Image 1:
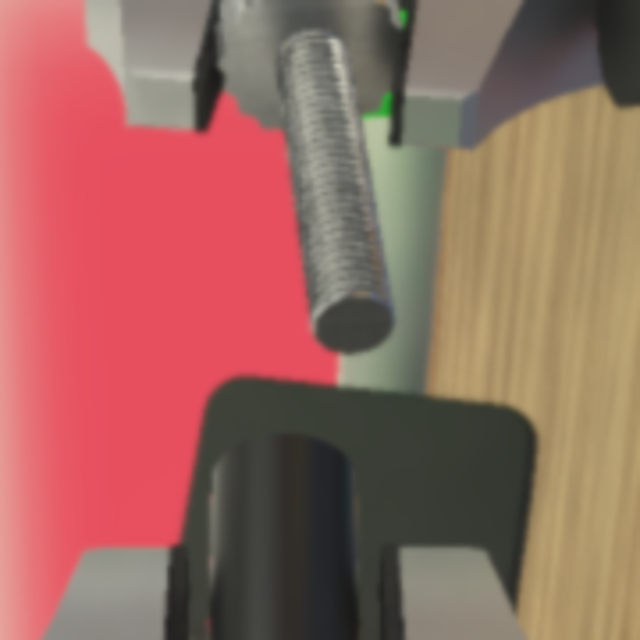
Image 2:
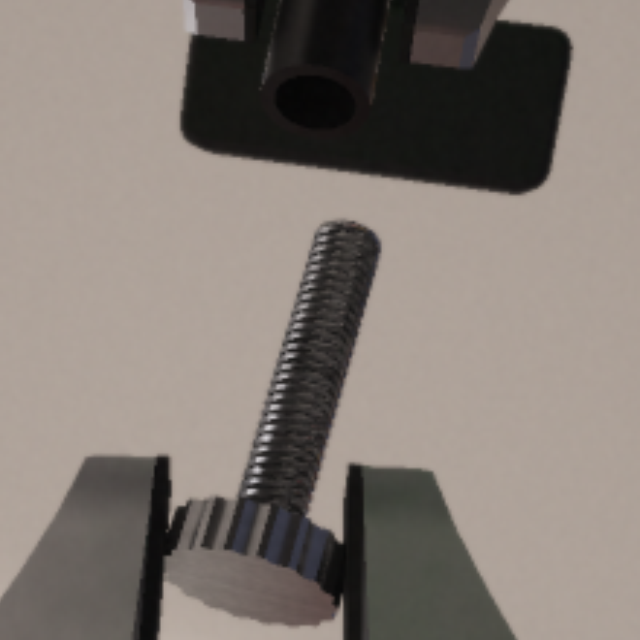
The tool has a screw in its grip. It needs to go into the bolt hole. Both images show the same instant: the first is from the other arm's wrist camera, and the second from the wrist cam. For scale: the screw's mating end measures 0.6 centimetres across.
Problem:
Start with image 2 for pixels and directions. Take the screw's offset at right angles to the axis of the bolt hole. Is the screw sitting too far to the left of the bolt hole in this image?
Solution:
No
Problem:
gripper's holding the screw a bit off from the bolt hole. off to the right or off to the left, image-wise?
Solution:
to the right
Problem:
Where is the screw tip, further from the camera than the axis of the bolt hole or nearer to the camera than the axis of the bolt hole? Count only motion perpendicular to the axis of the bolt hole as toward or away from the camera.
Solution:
Further
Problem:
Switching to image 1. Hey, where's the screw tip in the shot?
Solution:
(353, 326)
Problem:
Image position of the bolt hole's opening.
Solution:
(284, 480)
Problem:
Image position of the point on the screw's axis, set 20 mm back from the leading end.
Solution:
(324, 133)
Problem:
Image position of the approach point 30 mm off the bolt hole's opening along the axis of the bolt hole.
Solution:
(284, 175)
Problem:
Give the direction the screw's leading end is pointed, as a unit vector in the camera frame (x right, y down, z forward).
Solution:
[0.09, 0.82, -0.56]
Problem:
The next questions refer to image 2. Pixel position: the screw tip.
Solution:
(348, 239)
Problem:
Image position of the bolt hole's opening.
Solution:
(314, 103)
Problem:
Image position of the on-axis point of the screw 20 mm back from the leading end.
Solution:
(289, 445)
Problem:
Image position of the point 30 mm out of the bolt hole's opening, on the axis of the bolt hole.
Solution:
(253, 416)
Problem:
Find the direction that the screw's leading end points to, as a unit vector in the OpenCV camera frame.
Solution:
[0.27, -0.90, 0.34]
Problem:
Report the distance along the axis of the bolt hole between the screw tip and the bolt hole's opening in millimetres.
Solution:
10.3 mm
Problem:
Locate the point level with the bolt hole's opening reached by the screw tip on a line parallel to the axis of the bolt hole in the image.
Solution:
(366, 139)
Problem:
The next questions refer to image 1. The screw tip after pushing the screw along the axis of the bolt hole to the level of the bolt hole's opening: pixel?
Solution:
(357, 441)
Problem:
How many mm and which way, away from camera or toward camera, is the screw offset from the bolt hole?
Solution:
3.8 mm toward the camera.
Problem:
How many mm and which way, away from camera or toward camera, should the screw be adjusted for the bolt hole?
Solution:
3.8 mm away from the camera.
